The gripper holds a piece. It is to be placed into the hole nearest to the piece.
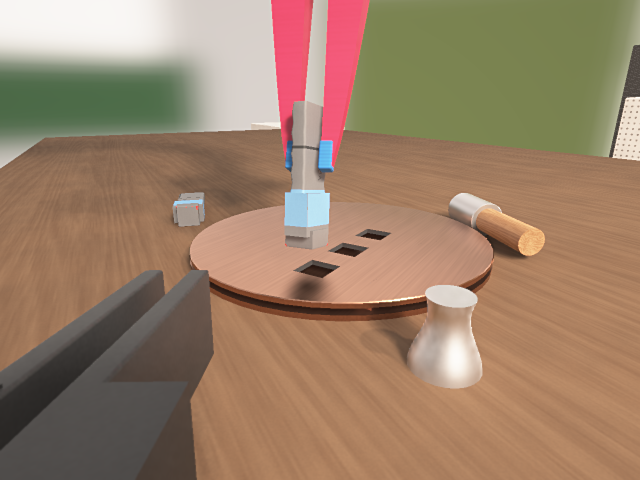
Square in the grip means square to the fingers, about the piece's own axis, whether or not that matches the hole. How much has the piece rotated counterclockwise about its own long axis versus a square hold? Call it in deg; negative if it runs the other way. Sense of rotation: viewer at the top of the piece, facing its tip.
-18
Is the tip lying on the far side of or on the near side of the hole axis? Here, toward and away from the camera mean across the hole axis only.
Far side
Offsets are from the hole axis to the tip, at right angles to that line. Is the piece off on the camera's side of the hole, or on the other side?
the other side
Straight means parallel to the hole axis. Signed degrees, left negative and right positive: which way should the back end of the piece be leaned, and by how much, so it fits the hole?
-2°
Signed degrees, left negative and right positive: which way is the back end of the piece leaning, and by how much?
+2°
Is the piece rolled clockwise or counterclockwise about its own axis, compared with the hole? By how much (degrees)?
3 deg counterclockwise
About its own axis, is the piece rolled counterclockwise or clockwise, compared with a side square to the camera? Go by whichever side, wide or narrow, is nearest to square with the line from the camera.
Clockwise
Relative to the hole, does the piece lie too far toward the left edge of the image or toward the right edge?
It lies too far toward the left edge.
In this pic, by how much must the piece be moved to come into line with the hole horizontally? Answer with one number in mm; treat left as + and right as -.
-5.1 mm
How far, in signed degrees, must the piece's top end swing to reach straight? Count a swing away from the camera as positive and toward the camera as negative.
-11°
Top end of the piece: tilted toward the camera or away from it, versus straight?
Away
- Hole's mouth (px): [316, 268]
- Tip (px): [306, 246]
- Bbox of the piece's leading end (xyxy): [286, 242, 326, 249]
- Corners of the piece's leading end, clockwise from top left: [286, 246], [302, 242], [326, 245], [312, 249]
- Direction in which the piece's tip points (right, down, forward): [-0.03, 0.99, 0.14]
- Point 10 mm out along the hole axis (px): [316, 250]
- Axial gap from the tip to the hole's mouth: 11.0 mm
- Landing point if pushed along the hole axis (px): [307, 265]
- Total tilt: 11 deg
